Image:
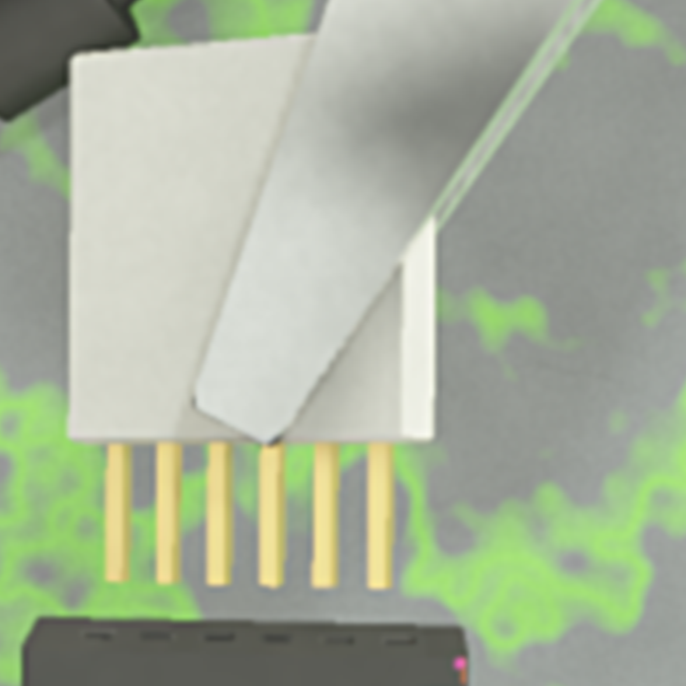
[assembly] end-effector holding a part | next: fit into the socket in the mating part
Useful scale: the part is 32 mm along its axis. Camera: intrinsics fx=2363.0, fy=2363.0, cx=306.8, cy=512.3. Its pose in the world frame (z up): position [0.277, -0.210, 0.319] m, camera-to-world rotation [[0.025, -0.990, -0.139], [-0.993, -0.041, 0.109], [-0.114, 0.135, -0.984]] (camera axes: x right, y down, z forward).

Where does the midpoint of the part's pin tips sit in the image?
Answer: [245, 584]

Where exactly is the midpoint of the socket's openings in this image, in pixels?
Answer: [247, 636]

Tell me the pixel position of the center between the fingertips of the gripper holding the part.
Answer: [236, 431]

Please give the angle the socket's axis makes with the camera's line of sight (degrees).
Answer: 75.7°

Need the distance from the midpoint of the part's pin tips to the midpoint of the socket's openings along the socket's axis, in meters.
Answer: 0.0022 m

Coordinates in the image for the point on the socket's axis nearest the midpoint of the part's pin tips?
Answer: [247, 599]

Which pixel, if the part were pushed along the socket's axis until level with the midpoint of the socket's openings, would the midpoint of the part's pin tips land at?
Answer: [245, 620]

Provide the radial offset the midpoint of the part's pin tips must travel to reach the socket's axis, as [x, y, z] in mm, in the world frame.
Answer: [-0.2, -0.6, 3.8]

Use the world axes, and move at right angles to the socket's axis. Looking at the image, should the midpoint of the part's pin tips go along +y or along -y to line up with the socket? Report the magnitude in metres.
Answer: -y, 0.0006 m

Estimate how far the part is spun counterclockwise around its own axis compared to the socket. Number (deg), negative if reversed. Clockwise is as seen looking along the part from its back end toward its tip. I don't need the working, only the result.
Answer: -24.8

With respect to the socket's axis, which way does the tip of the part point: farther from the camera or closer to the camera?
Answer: Closer

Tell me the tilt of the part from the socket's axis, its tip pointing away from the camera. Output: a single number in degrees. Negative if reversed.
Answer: -11.4

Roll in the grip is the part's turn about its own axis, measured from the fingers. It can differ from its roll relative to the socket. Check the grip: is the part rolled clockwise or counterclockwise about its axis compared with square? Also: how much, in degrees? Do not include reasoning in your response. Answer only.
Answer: Clockwise, 24.8°

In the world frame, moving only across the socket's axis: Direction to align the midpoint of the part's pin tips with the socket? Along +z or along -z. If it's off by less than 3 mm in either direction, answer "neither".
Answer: +z

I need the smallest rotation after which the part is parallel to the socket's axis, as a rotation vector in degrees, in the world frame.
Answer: [0, -11, -2]

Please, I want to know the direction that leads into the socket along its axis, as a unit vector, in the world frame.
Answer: [-1.00, 0.00, -0.06]

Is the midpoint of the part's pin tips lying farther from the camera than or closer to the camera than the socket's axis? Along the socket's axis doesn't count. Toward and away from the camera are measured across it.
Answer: Farther

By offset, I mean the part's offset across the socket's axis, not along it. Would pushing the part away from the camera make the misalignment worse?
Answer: Yes

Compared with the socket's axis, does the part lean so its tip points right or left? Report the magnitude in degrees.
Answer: Right, 0.2°
